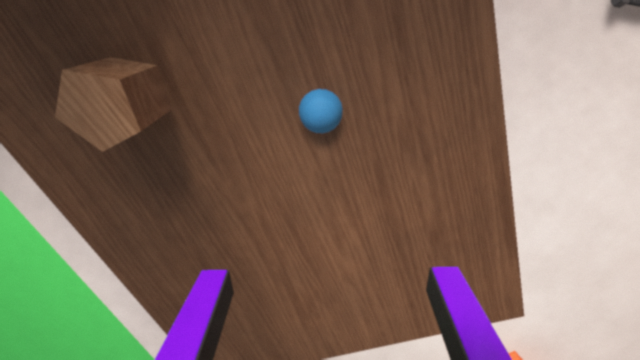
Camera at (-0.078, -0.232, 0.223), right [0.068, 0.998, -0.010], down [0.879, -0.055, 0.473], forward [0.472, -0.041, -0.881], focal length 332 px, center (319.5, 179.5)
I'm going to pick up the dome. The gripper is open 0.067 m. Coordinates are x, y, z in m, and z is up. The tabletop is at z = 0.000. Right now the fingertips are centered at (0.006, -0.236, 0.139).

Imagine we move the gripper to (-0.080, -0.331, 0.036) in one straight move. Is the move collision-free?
Yes.

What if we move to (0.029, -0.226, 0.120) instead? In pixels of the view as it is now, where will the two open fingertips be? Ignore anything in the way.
(277, 286) and (434, 284)

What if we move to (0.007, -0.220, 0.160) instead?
(267, 336) and (501, 334)

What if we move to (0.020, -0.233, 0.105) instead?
(262, 247) and (410, 245)

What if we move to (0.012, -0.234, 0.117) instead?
(252, 251) and (415, 249)

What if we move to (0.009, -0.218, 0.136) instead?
(285, 278) and (475, 275)

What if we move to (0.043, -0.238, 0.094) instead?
(263, 269) and (393, 268)

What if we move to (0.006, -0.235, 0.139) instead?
(232, 281) and (428, 279)

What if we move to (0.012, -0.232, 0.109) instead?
(259, 240) and (414, 238)
